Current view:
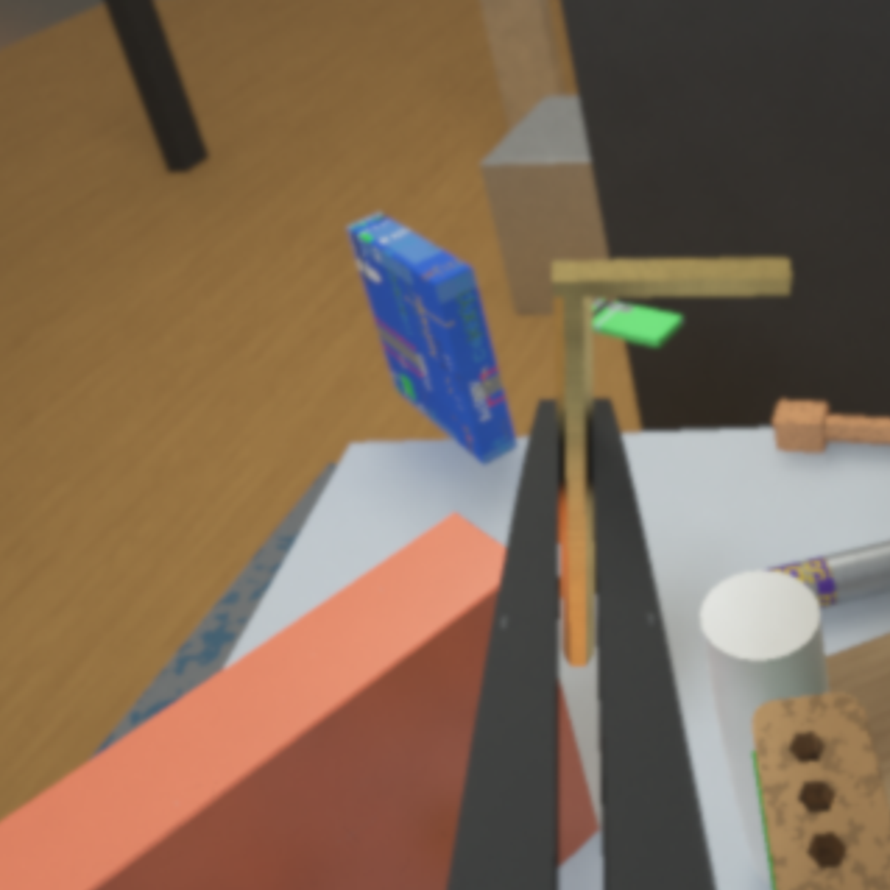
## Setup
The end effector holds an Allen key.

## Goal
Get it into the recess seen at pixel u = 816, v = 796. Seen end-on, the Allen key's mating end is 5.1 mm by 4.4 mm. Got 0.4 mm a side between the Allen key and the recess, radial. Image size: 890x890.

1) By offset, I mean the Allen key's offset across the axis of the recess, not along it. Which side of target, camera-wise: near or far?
Far.
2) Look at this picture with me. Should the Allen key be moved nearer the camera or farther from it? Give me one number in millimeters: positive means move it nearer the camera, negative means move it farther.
+22 mm
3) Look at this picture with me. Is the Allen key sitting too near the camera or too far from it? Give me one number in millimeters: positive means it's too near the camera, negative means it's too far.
-22 mm
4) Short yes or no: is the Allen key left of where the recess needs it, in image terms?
Yes
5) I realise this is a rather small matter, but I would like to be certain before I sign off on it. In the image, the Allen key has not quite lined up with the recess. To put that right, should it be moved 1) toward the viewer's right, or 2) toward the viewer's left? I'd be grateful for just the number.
1
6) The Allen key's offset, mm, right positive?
-33 mm
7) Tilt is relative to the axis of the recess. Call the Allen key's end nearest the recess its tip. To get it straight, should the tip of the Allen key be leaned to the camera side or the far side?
Lean it 4° to the camera side.
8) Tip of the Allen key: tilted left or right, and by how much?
Left by 9°
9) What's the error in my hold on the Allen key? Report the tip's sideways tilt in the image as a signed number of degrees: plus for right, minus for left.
-9°
